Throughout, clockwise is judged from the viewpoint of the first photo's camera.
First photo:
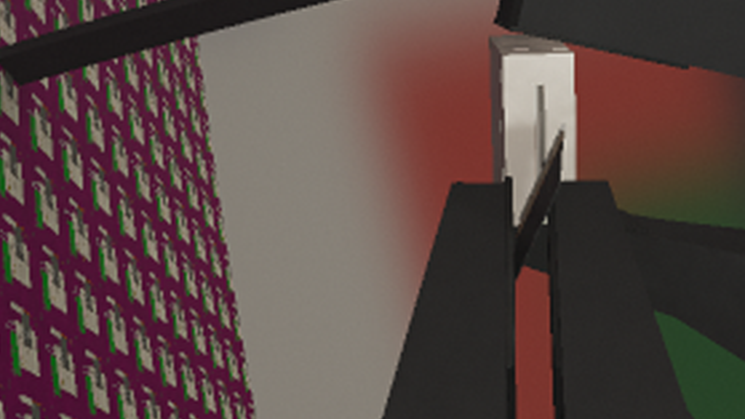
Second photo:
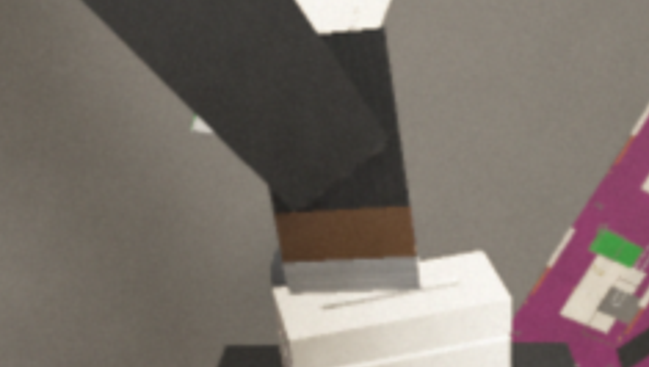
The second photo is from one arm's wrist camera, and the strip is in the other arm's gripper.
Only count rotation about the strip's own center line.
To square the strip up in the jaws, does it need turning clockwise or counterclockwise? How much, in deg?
Counterclockwise, 25 deg
